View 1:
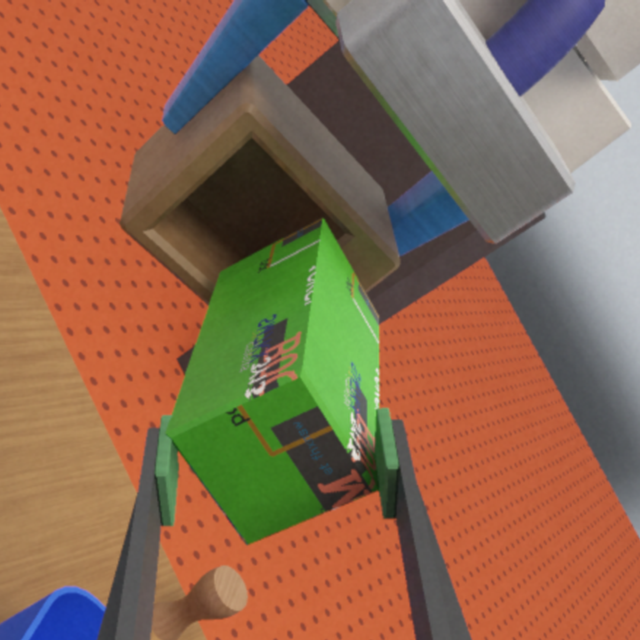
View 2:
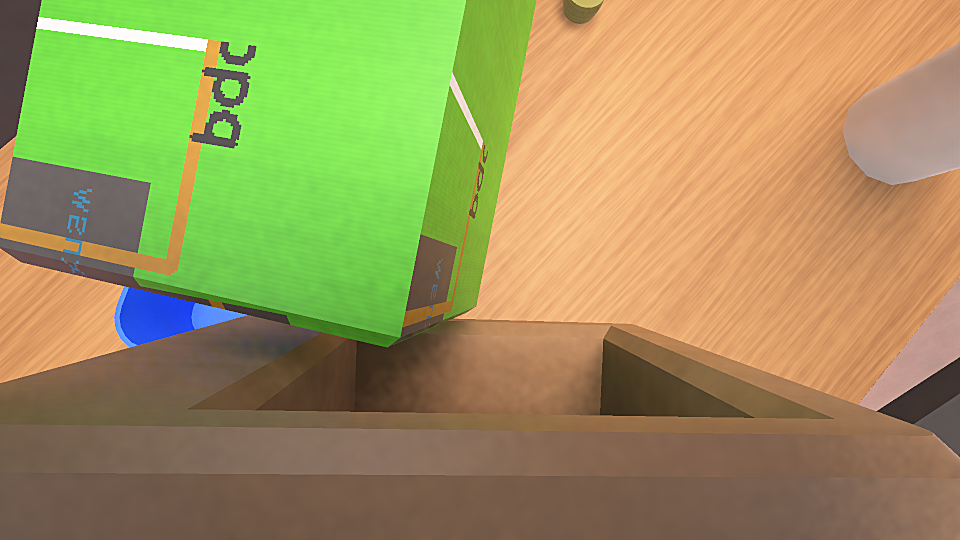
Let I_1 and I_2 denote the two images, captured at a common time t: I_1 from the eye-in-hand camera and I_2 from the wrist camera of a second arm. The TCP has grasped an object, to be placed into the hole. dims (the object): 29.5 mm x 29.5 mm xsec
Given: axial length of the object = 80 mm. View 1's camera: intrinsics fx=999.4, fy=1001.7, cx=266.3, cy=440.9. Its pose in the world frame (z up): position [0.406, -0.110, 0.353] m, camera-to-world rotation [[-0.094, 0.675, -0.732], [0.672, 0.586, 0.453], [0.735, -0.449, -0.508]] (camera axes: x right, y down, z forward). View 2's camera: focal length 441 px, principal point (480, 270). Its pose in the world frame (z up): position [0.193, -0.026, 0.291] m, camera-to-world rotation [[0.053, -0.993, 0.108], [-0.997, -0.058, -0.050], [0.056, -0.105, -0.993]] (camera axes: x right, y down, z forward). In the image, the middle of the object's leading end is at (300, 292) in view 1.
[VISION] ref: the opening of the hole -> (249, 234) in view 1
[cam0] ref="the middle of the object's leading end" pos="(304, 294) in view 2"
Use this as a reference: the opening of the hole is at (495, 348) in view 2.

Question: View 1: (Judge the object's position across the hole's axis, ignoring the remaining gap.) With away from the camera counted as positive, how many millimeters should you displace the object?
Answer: -14.4 mm
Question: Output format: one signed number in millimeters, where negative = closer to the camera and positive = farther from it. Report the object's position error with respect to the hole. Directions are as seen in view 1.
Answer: 14.4
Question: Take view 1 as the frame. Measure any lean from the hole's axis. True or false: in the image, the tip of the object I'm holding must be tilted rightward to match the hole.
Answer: False
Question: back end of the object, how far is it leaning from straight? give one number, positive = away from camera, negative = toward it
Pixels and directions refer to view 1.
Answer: -7°
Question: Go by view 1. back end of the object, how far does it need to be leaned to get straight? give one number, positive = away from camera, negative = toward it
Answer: +7°
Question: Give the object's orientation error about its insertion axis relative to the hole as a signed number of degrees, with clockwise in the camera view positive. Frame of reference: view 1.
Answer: 12°
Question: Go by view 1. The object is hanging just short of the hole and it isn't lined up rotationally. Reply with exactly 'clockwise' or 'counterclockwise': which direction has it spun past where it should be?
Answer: clockwise
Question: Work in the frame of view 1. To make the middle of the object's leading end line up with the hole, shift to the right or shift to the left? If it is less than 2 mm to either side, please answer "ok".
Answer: left
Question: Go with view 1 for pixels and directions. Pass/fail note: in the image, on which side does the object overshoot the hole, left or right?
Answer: Right
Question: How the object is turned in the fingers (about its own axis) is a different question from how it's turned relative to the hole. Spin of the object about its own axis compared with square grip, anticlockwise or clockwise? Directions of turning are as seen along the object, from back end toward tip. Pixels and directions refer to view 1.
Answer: anticlockwise
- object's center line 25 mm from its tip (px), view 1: (293, 335)
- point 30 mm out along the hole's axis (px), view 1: (249, 295)
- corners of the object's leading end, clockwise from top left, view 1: (226, 271), (321, 221), (373, 312), (280, 357)
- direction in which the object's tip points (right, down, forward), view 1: [0.09, -0.53, 0.84]
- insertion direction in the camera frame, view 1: [-0.02, -0.62, 0.78]
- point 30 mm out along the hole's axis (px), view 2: (506, 43)
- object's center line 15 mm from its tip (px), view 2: (333, 142)
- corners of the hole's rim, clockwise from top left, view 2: (232, 400), (357, 319), (603, 326), (789, 409)
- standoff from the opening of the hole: 4.7 mm
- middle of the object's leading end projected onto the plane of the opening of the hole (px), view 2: (302, 343)
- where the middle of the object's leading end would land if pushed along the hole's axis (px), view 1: (299, 282)
